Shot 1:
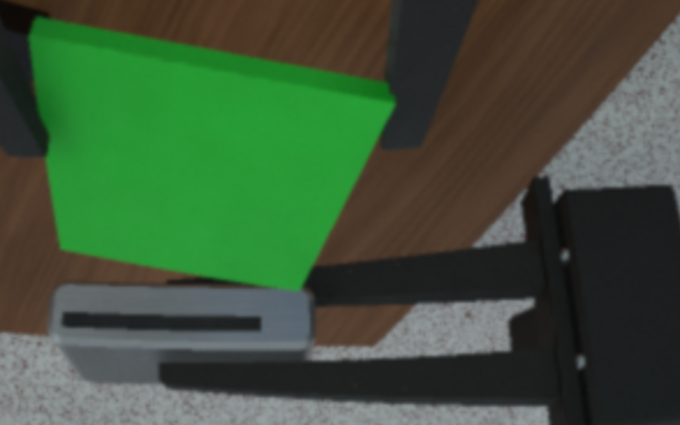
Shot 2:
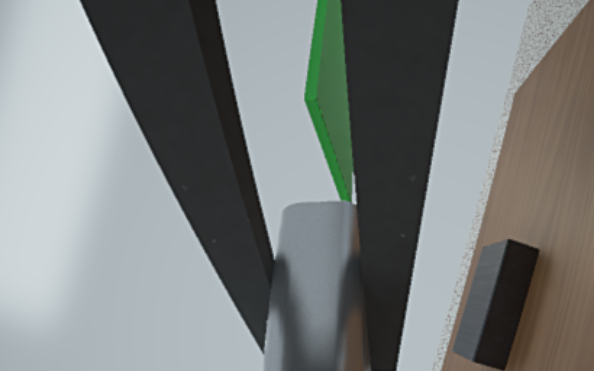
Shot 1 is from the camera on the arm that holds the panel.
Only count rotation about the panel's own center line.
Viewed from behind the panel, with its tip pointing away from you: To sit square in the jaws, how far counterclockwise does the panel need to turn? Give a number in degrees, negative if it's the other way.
7

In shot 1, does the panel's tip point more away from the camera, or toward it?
away
